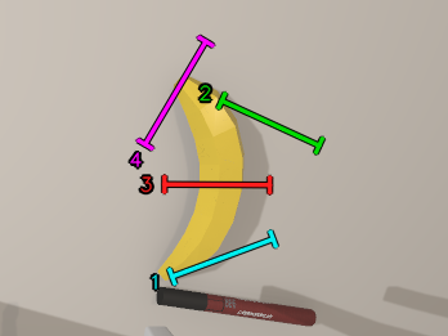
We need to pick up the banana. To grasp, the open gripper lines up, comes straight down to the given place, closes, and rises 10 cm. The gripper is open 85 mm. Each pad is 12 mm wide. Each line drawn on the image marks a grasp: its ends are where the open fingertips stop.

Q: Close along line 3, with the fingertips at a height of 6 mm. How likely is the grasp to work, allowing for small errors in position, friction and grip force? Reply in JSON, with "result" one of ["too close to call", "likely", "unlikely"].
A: {"result": "likely"}
